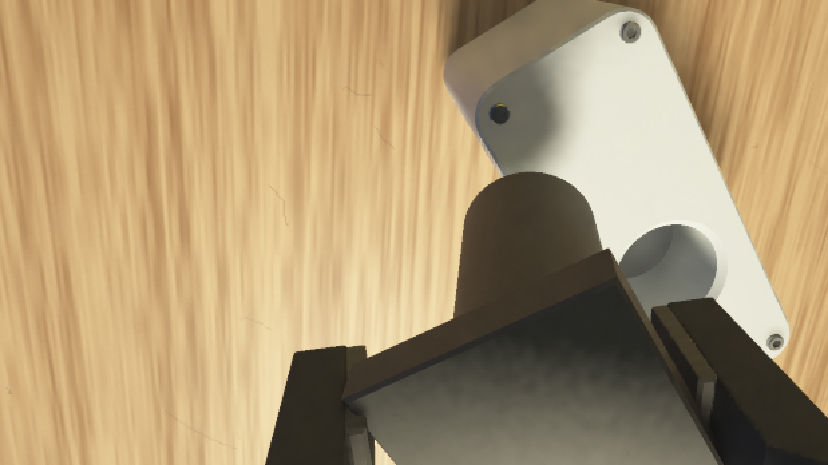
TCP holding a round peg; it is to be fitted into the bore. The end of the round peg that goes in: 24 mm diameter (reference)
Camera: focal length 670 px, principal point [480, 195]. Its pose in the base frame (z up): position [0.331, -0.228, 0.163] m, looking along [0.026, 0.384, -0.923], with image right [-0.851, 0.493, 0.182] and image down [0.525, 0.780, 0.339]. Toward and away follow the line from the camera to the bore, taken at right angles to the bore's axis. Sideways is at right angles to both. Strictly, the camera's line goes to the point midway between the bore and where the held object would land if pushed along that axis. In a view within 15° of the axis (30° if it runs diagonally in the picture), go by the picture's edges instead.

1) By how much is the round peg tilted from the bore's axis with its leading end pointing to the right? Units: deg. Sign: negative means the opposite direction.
+13
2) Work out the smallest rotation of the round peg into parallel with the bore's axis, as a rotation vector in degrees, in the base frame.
[-2, -13, 0]
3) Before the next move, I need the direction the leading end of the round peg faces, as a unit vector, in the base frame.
[-0.23, 0.03, -0.97]
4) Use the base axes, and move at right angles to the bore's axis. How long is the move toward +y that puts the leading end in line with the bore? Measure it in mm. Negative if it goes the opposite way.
+37.8
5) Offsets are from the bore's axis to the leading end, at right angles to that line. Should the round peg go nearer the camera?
No
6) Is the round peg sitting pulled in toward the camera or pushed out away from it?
Pulled in toward the camera, 40.7 mm.
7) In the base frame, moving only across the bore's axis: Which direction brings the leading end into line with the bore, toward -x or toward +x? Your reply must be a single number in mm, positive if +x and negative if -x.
-21.5
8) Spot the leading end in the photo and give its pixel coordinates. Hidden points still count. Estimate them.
[528, 227]
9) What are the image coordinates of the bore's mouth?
[670, 278]
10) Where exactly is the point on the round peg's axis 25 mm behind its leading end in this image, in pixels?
[534, 304]
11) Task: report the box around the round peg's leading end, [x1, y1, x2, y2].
[475, 178, 582, 272]
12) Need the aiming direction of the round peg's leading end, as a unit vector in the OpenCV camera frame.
[0.03, -0.43, 0.90]
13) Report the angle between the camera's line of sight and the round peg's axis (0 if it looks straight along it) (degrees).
28
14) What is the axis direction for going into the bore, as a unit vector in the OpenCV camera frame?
[-0.18, -0.34, 0.92]
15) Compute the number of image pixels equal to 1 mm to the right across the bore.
4.4
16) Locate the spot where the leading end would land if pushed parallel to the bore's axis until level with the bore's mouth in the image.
[509, 198]
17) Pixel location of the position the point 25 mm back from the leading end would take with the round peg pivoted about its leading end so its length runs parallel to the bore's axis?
[570, 290]
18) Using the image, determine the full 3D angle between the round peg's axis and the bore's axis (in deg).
13
